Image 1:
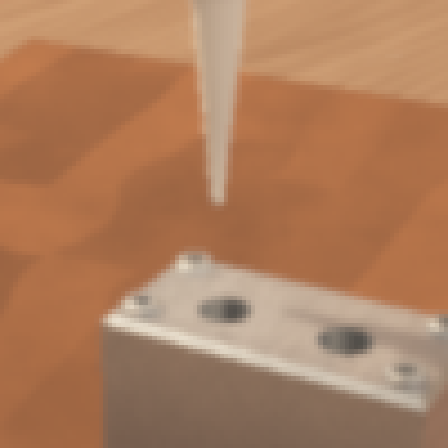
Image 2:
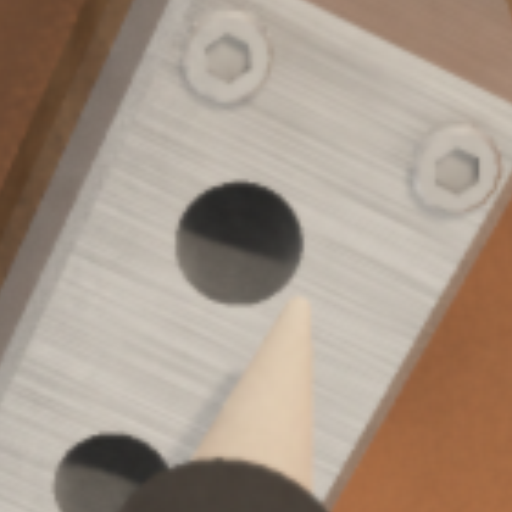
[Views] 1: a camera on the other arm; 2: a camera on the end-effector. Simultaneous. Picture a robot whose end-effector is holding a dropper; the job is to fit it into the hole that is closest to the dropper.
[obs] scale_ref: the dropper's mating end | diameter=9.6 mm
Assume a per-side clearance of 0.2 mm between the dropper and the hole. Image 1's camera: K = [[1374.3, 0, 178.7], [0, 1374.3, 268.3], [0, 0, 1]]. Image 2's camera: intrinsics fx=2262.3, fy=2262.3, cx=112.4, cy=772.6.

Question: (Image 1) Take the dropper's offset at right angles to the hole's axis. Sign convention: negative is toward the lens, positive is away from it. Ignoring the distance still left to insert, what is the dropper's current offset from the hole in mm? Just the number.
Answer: 4.4
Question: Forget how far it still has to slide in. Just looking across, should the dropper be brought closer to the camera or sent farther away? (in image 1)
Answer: closer
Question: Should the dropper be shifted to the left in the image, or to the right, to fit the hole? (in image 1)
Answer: It should be shifted to the right.
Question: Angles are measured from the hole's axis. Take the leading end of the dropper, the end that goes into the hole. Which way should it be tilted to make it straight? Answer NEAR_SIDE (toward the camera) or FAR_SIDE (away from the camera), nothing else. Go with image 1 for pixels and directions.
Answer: NEAR_SIDE
